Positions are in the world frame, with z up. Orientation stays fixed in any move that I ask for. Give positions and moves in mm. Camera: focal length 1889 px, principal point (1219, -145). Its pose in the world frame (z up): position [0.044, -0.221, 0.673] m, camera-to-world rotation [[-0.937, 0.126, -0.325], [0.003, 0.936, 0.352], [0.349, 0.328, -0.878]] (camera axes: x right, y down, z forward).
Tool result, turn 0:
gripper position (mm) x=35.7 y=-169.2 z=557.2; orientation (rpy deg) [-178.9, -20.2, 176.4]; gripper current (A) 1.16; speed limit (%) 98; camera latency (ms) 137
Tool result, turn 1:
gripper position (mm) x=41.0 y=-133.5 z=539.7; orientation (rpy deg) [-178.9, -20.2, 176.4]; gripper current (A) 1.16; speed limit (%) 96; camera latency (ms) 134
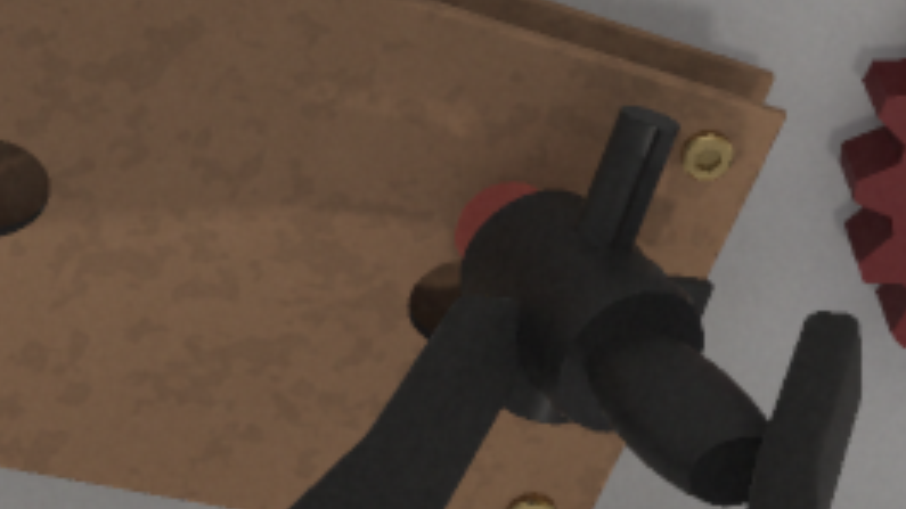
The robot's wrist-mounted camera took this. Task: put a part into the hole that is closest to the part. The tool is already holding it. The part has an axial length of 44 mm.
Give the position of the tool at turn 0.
x=35.7 y=-169.2 z=557.2
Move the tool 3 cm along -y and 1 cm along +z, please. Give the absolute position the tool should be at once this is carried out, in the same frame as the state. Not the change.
x=41.0 y=-163.5 z=549.7
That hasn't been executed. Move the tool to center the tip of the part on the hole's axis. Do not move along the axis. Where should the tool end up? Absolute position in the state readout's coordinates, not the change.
x=45.1 y=-125.2 z=539.7
